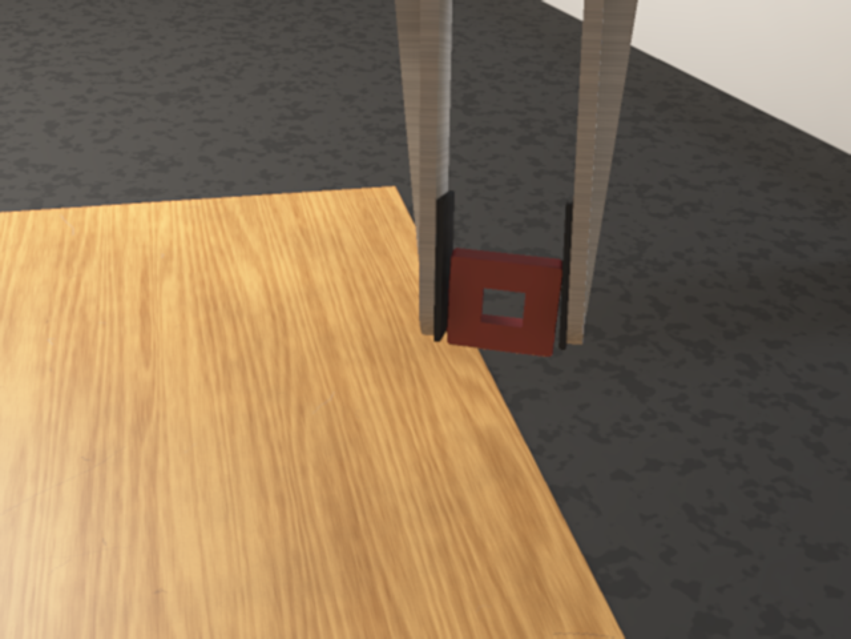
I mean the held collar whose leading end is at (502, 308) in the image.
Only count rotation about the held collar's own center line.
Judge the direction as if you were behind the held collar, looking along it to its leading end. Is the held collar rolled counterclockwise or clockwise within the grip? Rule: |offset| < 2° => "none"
counterclockwise
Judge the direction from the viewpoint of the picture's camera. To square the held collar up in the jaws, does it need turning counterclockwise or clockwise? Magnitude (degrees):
counterclockwise, 4°
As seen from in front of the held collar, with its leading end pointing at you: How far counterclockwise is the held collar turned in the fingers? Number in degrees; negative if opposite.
-4
